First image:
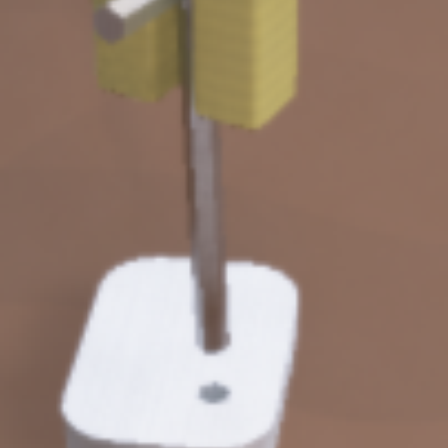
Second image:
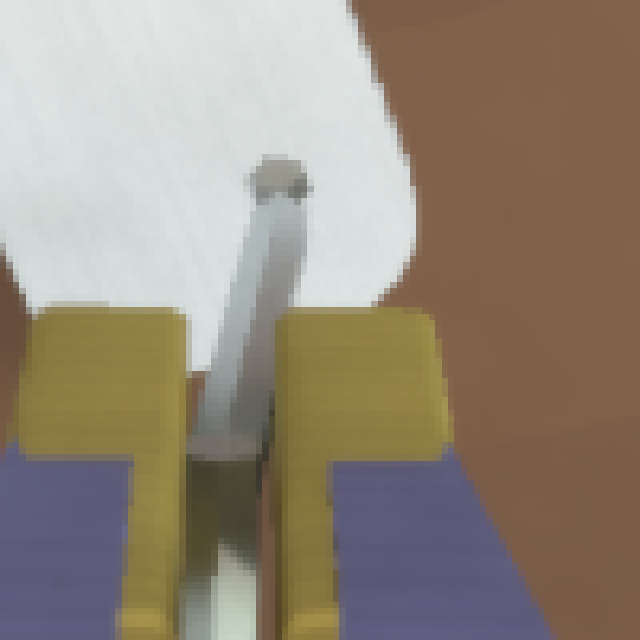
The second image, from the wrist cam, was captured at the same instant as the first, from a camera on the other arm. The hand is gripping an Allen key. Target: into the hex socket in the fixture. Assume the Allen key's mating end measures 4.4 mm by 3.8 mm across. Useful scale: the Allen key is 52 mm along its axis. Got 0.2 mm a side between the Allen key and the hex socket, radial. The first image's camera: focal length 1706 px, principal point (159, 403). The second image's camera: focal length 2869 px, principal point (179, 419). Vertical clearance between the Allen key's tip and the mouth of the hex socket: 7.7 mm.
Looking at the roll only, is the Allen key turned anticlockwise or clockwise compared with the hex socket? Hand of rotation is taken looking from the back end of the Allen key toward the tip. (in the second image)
clockwise
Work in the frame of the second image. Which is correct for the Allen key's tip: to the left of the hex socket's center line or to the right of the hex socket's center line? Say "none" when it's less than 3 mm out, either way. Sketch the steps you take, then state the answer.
Tip at (280, 223), hex socket at (278, 185)
Gap along the axis ≈ 7.7 mm
Pushed straight in, it lands at (278, 185)
Its miss has a component of 0.0 px to the right
Scale that way ≈ 14.54 px/mm
Offset = 0.0 / 14.54 = 0.0 mm
Final answer: none
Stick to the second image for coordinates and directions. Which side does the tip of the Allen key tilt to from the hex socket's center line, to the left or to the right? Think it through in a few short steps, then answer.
Tip at (280, 223)
50 mm back along its center line: (220, 488)
If it were straight, that would be at (298, 560)
The difference has a component of 73.6 px to the left
At about 19.92 px/mm, that's 73.6 / 19.92 = 3.7 mm
Its back end leans asin(3.7 / 50) = 4° that way, so its tip points to the right
Final answer: right
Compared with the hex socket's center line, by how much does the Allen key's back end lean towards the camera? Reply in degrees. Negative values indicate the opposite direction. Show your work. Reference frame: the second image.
If it were straight, the Allen key would be seen about 20° from end-on
It's seen about 16° from end-on
Its back end leans 20 - 16 = 4° nearer to the camera, so its tip points further from the camera
Final answer: +4
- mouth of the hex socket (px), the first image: (213, 393)
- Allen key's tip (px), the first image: (213, 347)
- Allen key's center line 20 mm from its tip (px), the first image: (205, 208)
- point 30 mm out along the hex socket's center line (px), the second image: (287, 350)
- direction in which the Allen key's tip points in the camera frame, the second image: [0.09, -0.33, 0.94]
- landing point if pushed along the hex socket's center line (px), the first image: (213, 393)
